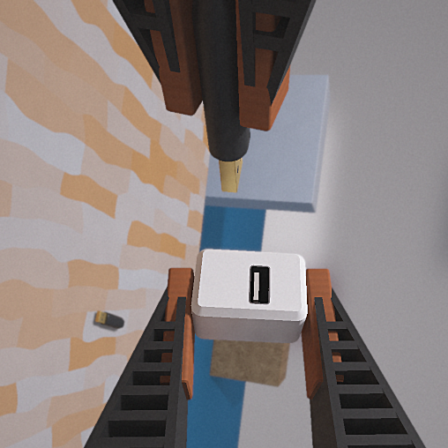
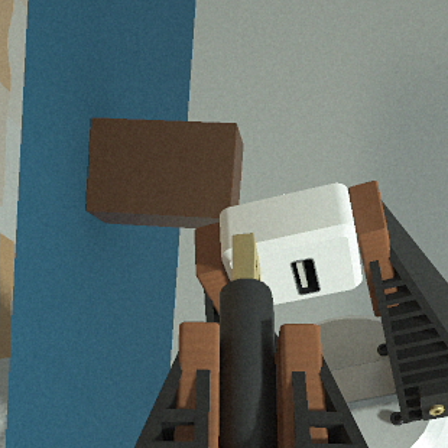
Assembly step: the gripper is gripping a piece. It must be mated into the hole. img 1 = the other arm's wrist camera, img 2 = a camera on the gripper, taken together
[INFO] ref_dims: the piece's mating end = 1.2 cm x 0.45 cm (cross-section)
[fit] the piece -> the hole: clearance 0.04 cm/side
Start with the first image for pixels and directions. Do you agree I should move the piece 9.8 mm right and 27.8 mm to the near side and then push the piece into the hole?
No. Tilt the piece's back end 4° right and 3° to the far side, pivoting on its tip. Turn it 5° counterclockwise, as seen from its back end. Then make that move, and slide it straight in.

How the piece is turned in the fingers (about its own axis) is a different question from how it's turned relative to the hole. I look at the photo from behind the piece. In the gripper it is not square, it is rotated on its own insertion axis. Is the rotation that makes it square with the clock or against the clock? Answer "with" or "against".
with

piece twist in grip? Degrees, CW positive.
-11°

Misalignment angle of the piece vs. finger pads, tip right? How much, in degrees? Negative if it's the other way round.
0
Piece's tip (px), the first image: [232, 177]
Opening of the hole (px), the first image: [259, 284]
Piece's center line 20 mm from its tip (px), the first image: [228, 117]
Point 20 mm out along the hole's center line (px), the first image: [265, 238]
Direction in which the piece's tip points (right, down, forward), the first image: [0.03, 0.45, 0.89]
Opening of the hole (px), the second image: [305, 277]
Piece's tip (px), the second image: [246, 251]
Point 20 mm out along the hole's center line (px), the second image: [314, 341]
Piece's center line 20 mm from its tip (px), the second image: [247, 331]
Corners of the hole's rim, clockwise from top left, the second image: [291, 262], [312, 258], [319, 290], [299, 294]
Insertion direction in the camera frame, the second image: [-0.04, -0.86, 0.51]
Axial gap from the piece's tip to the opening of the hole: 13.9 mm
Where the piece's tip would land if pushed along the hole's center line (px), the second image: [243, 205]
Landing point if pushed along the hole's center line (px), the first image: [231, 211]

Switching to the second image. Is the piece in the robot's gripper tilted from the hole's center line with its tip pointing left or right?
Right

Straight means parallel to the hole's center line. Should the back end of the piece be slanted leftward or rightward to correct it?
It should be slanted rightward.
